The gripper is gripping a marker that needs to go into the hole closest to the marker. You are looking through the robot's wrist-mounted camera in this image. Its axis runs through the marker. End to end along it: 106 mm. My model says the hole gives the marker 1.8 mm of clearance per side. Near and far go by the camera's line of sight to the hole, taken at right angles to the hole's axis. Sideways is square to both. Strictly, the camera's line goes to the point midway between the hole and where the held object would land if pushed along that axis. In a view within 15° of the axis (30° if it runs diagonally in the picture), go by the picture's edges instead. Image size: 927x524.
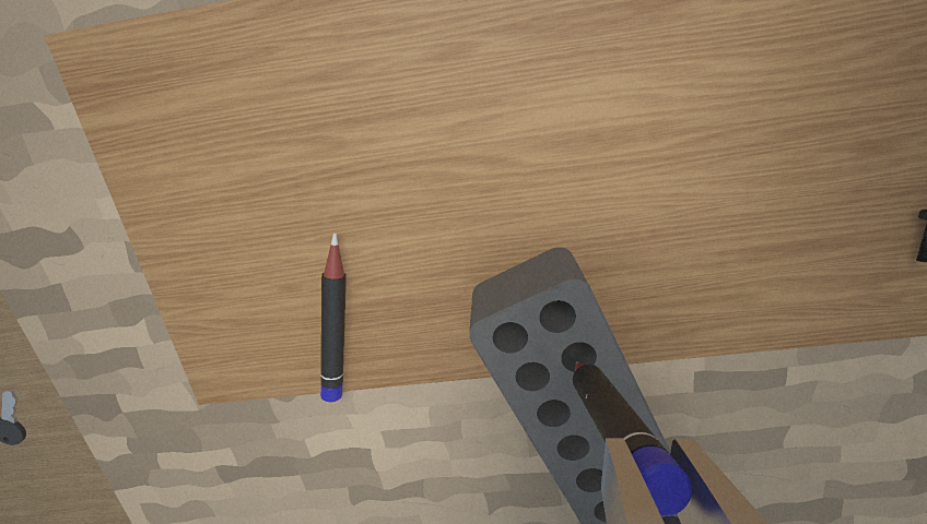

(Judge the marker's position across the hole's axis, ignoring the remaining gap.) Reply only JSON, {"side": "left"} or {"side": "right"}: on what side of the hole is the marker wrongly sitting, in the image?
{"side": "left"}
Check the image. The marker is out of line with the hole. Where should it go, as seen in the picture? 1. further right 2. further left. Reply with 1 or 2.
1
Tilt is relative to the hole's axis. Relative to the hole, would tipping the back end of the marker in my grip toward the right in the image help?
No
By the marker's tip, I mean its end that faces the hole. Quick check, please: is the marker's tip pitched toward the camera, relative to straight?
No
